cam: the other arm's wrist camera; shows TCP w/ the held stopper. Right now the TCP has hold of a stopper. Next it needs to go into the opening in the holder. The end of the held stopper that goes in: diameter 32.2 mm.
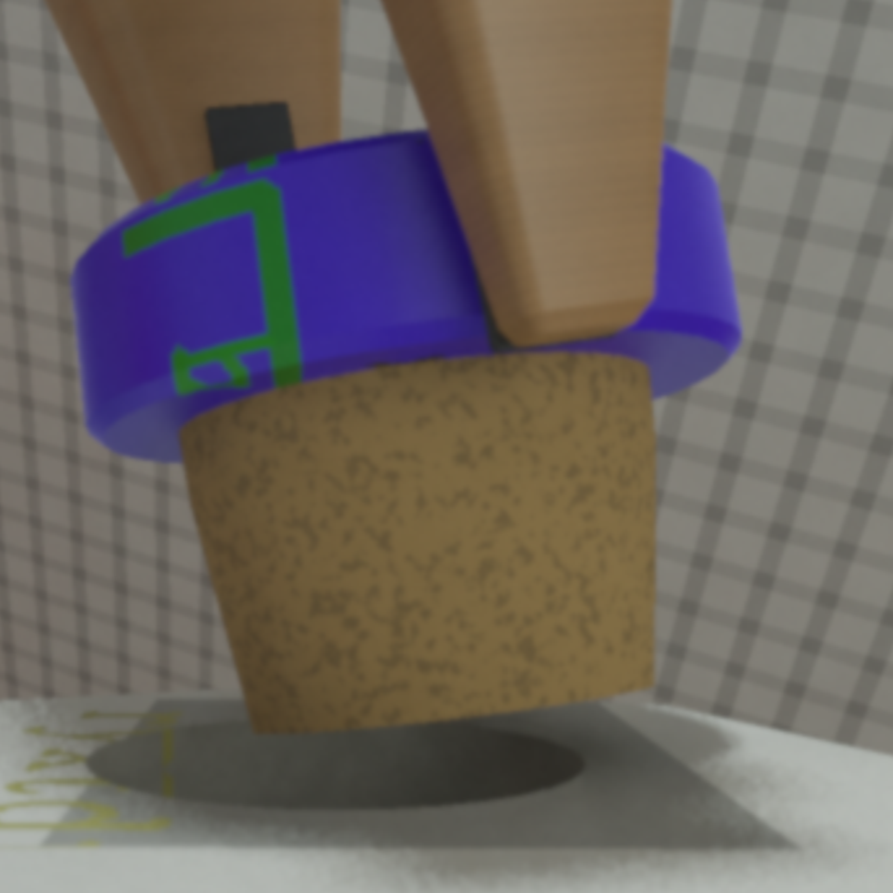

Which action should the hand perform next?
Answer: Swing the stopper's back end 7 degrees right and 6 degrees toward the camera, pivoting on its leading end. Shift the stopper 8 mm left and 3 mm toward the camera. Then slide it straight in.
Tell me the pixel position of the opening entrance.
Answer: [334, 755]
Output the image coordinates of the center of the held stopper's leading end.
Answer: [451, 707]
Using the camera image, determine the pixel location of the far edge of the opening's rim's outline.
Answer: [342, 718]
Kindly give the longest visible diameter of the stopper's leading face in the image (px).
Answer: 402 px
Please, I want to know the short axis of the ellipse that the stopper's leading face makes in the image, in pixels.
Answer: 19 px
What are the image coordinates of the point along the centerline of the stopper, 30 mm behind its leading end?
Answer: [394, 280]
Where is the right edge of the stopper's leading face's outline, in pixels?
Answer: [651, 683]
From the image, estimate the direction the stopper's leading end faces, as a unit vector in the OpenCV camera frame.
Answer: [0.12, 0.98, -0.14]
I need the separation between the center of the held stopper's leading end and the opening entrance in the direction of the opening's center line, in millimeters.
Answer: 3 mm
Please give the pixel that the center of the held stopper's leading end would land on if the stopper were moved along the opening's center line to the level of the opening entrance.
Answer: [451, 748]
